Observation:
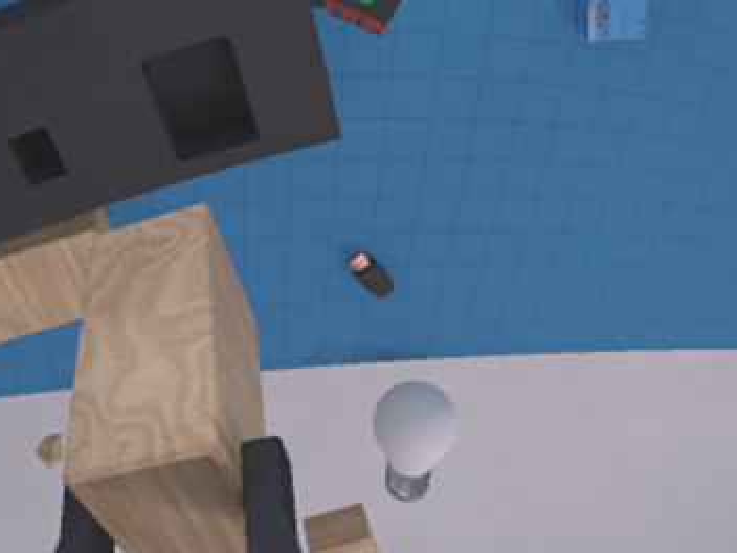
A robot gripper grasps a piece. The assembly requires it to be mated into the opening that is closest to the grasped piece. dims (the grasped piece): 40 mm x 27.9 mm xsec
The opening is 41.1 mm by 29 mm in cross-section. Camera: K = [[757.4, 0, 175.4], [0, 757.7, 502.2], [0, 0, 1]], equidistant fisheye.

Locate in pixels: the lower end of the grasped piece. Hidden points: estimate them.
(178, 280)
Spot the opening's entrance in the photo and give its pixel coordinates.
(201, 102)
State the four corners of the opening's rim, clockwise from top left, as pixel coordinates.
(139, 62), (227, 36), (259, 140), (178, 164)
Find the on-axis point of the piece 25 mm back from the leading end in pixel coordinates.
(177, 352)
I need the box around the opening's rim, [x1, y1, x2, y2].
[139, 36, 259, 164]
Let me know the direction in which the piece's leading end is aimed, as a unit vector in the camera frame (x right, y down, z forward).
[0.00, -0.83, 0.56]
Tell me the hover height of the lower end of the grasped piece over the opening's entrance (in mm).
89.4 mm
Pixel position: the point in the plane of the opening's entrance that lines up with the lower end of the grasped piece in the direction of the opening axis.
(158, 119)
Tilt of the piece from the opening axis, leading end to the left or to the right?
right
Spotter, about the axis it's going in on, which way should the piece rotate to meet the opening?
Clockwise
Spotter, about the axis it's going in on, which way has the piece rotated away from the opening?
Counterclockwise
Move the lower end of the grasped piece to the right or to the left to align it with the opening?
right
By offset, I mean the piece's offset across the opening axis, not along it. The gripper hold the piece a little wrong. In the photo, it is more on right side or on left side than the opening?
Left side
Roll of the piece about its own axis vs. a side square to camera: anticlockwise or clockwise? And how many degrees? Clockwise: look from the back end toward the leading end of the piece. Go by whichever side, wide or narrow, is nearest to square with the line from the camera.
anticlockwise, 20°
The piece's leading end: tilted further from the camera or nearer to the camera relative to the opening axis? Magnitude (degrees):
nearer, 1°
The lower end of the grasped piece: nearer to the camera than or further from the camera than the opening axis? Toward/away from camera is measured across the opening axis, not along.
further
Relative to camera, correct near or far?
Near
